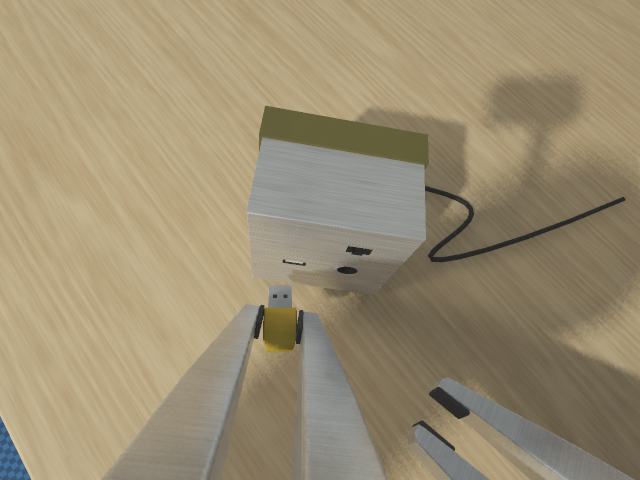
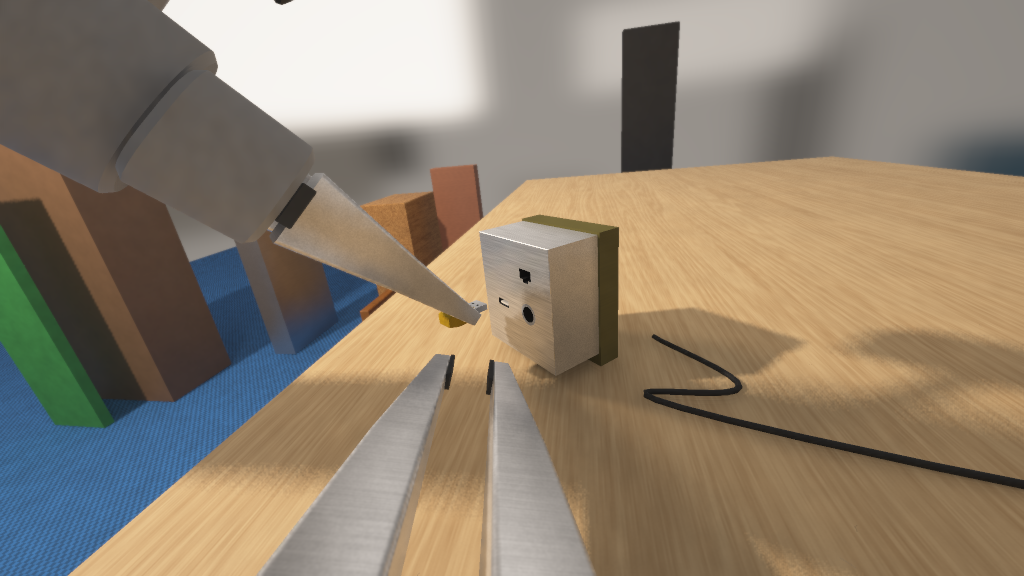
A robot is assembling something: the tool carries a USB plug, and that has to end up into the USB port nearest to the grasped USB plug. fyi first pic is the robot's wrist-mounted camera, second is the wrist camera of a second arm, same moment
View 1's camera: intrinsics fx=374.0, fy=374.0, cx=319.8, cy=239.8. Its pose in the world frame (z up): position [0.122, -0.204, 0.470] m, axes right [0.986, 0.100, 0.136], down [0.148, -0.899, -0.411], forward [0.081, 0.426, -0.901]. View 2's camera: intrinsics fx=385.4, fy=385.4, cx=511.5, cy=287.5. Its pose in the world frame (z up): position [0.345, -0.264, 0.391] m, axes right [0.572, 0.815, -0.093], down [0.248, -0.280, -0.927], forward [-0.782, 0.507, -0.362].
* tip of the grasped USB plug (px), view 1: (280, 286)
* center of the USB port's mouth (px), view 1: (294, 262)
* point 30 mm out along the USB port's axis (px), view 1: (286, 317)
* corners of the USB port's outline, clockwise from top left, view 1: (282, 259), (306, 262), (305, 266), (282, 262)
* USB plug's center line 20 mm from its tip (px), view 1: (279, 325)
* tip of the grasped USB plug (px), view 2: (482, 304)
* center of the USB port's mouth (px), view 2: (503, 302)
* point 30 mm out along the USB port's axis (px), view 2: (467, 315)
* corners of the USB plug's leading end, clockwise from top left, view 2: (476, 299), (486, 303), (487, 309), (477, 305)
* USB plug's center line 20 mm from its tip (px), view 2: (459, 314)
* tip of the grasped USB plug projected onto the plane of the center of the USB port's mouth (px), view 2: (499, 298)
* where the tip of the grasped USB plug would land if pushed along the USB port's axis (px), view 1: (284, 260)
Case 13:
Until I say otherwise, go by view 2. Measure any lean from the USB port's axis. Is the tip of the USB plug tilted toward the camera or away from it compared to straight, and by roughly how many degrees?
Away from the camera, 7°
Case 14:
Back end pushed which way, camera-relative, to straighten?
Away from the camera.
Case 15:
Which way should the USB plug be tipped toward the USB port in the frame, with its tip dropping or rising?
dropping
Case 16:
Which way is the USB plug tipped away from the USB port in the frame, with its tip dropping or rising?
rising
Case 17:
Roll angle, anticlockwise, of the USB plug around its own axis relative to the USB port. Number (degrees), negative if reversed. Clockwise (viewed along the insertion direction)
0
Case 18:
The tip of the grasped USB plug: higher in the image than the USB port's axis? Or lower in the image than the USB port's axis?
higher
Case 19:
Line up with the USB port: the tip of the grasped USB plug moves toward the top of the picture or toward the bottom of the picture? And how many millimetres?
4 mm down
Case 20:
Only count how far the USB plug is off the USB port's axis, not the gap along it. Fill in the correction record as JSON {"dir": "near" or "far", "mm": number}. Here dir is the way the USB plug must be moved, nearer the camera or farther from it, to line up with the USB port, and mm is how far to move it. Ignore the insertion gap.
{"dir": "near", "mm": 4}
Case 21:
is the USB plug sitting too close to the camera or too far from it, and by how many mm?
too far from the camera, 4 mm
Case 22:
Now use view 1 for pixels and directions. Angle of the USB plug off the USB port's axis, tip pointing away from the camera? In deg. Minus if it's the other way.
0
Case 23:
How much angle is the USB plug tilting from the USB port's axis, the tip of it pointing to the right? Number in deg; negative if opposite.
-8
